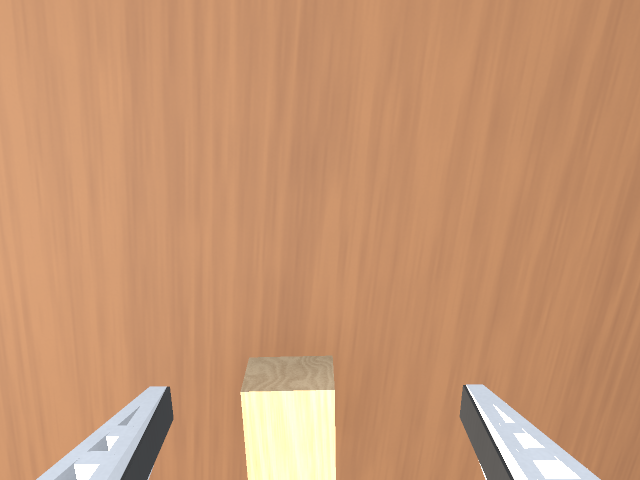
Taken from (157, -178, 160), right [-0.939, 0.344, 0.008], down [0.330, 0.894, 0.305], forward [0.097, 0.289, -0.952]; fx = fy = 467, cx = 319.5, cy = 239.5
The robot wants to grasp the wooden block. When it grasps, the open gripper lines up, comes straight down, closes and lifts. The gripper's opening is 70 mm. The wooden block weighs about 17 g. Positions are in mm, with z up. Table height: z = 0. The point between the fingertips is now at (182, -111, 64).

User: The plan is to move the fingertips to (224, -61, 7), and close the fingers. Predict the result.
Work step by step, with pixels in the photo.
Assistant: Open fingertips: (171, 442) and (347, 441)
Their height above the table: 7 mm
Way in: clear.
The fingers overlap it by 15 mm from their tips.
Width at the pads: 33 mm
Once gripped, the pads press on it about 5° from head-on.
Weight: about 17 g
Center of mass: (291, 417), 15 mm horizontally from the middle of where it's gripped
The pads can hold that.
Answer: It's held firmly, and lifts cleanly.
